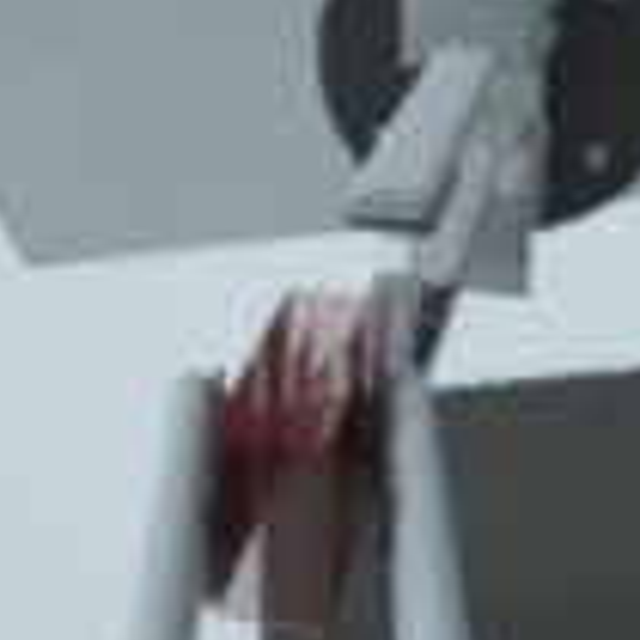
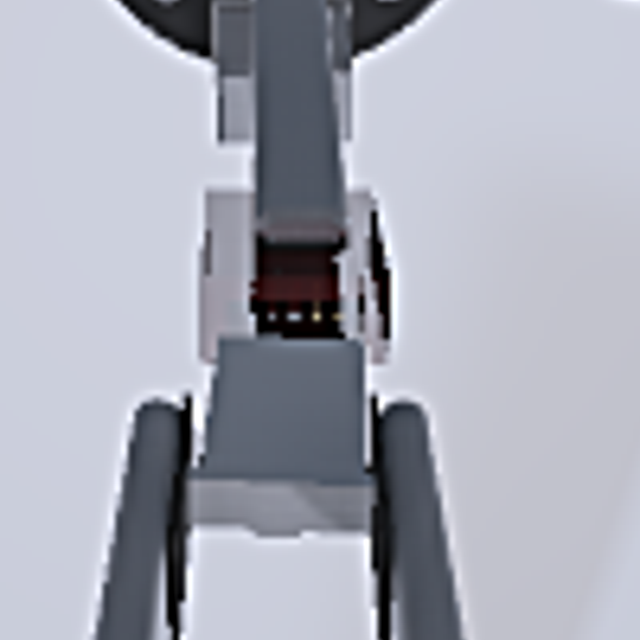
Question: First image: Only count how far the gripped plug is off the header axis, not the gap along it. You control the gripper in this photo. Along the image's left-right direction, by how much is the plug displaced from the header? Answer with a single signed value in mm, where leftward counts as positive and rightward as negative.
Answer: -3 mm
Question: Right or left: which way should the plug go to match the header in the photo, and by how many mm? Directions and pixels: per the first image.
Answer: Left, 3 mm
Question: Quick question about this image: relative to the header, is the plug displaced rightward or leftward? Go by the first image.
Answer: It's displaced rightward.
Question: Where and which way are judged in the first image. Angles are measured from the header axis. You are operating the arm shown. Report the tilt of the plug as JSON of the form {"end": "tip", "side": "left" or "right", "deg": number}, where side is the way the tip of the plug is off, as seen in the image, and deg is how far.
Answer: {"end": "tip", "side": "right", "deg": 5}
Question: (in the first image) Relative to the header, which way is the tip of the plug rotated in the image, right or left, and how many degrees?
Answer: Right, 5 degrees
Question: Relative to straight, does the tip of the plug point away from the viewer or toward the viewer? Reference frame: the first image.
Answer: toward
